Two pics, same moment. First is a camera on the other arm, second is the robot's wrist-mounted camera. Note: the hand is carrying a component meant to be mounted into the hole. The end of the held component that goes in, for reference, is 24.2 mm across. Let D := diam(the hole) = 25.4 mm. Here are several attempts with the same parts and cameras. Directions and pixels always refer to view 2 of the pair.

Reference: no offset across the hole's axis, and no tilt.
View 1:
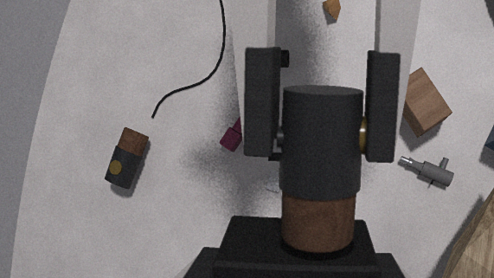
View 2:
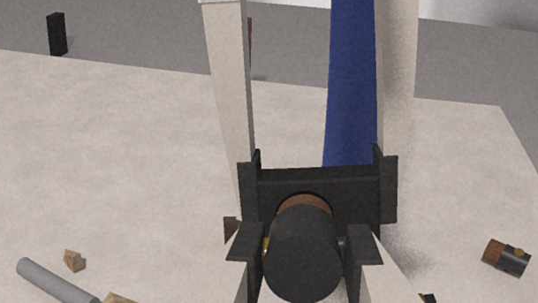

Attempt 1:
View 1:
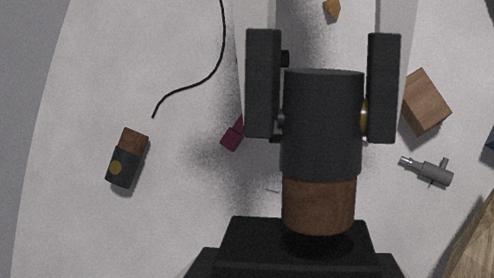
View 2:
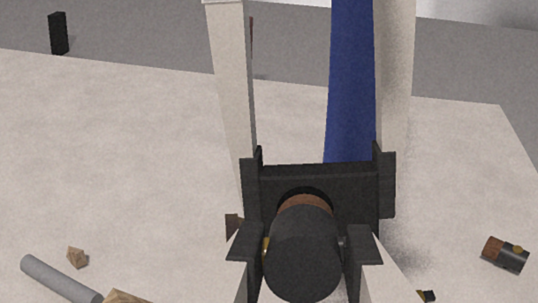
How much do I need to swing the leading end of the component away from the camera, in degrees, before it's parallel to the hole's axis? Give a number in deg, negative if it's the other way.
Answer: 0.2

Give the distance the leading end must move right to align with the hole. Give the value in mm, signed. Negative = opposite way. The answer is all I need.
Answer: -0.1

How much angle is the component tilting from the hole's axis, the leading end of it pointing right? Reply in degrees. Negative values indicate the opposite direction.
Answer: 0.2
